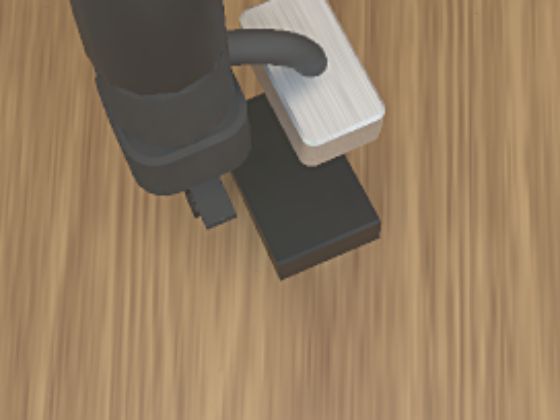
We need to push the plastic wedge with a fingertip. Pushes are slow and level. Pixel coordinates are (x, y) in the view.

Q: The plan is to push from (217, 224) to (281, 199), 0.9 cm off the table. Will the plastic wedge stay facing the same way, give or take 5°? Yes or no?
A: Yes
